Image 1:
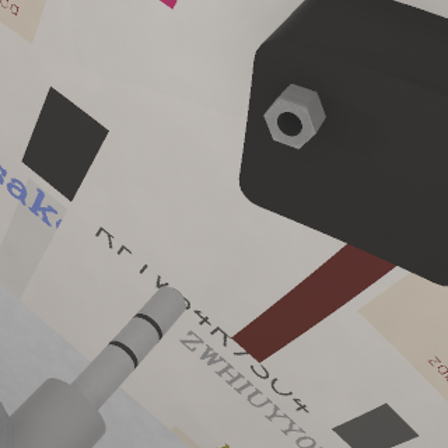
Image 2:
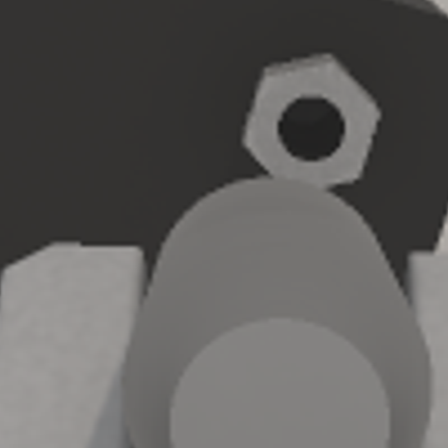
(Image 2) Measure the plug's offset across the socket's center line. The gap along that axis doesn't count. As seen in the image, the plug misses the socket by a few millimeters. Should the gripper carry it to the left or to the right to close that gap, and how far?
To the right, 5 mm
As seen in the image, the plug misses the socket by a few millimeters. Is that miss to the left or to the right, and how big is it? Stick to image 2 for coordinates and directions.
To the left, 5 mm
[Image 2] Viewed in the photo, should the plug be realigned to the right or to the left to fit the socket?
Right
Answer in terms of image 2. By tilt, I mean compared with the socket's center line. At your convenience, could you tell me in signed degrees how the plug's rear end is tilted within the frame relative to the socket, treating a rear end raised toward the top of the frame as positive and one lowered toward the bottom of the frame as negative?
+4°
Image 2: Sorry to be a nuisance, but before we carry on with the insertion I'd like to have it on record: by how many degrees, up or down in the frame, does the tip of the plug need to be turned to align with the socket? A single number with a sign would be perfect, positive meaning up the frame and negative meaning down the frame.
+4°
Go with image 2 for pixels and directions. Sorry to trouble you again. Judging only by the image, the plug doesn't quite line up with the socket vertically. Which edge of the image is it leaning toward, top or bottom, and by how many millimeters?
Top, 1 mm
